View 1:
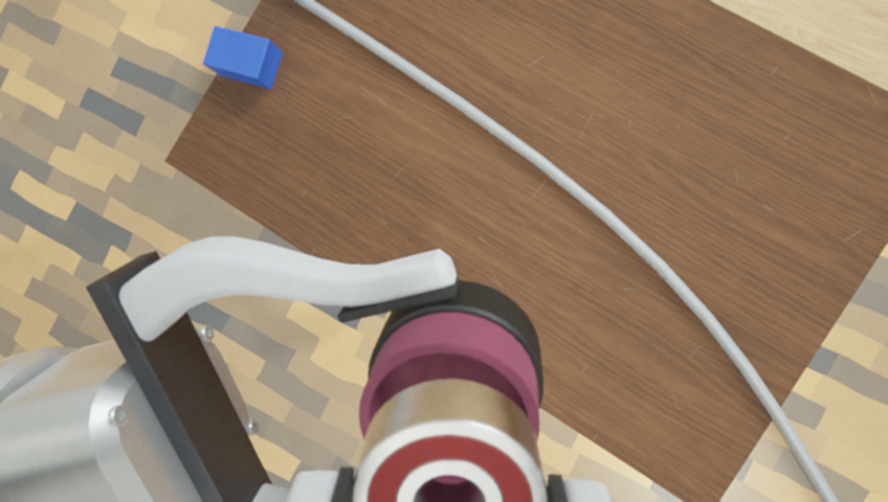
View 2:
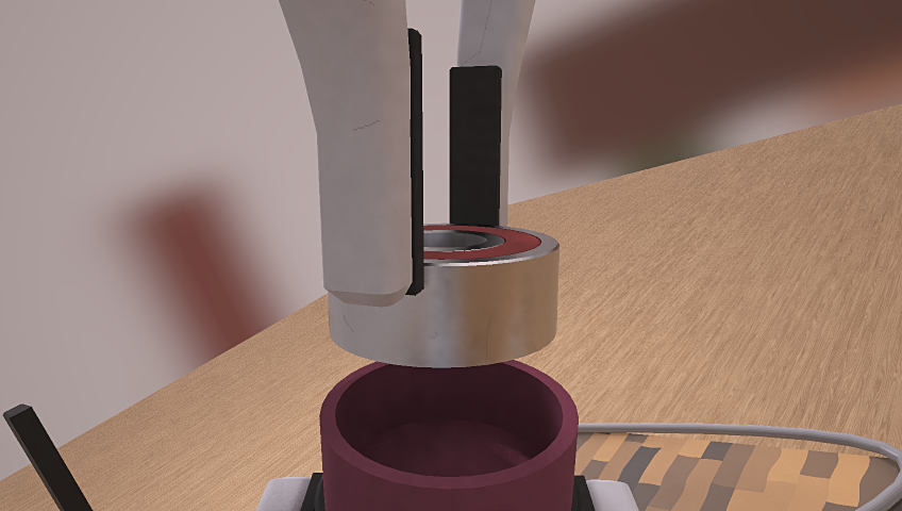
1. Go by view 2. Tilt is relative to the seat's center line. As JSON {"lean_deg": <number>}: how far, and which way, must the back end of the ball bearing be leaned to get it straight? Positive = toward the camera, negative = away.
{"lean_deg": 5}

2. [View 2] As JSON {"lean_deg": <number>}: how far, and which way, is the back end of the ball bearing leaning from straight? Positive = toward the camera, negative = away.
{"lean_deg": -5}

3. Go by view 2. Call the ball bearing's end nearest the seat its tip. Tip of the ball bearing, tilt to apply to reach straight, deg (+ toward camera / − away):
-5°

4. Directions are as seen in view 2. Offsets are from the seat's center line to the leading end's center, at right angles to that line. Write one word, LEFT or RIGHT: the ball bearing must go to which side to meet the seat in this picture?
RIGHT

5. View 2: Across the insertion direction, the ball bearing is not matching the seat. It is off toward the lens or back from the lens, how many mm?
Back from the lens, 2 mm.

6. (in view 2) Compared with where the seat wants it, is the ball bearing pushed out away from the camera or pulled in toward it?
Pushed out

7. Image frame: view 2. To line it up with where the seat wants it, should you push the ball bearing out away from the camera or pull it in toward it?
Pull in
